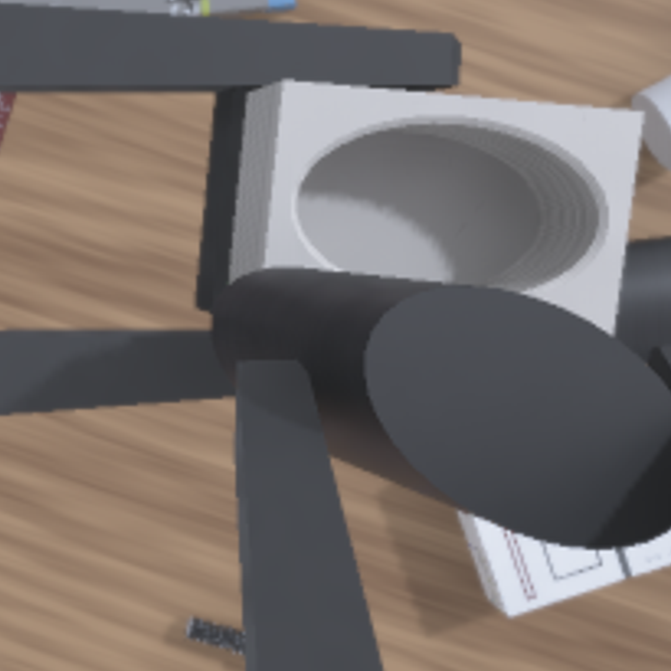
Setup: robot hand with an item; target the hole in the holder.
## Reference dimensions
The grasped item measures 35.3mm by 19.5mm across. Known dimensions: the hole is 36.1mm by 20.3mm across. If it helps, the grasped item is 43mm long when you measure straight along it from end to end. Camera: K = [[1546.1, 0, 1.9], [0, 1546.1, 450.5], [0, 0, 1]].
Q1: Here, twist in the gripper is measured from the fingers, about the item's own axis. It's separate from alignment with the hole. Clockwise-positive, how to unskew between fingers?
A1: -30°

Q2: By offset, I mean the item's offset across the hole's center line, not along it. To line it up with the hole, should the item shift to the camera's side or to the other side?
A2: the other side

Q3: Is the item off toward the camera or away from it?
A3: toward

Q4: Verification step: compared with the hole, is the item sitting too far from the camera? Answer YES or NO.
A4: NO

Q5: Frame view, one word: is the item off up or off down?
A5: down

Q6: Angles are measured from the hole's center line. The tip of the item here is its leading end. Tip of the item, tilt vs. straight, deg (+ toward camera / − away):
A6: 7°

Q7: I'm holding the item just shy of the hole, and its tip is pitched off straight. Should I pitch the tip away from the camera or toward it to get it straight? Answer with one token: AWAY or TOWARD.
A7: AWAY

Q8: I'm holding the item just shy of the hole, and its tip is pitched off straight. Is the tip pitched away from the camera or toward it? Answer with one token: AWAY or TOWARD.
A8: TOWARD

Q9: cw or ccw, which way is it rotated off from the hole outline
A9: cw

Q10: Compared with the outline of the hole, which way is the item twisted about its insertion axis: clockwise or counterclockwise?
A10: It's twisted clockwise.
